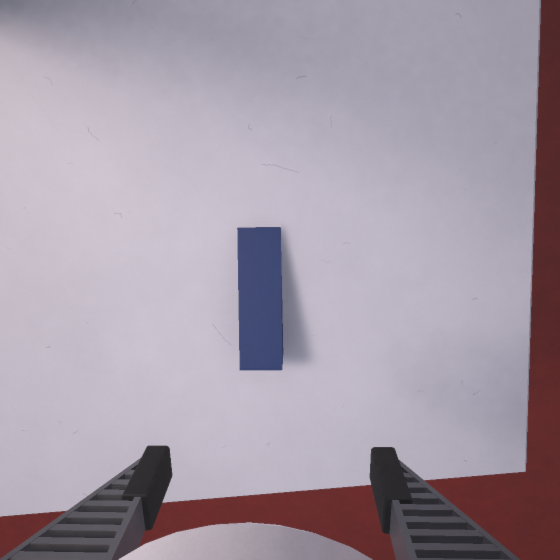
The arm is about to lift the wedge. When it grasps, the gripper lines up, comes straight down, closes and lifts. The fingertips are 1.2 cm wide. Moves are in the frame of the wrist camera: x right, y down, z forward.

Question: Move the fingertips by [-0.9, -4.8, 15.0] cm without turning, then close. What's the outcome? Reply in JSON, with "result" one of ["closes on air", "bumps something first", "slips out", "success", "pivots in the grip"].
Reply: {"result": "success"}
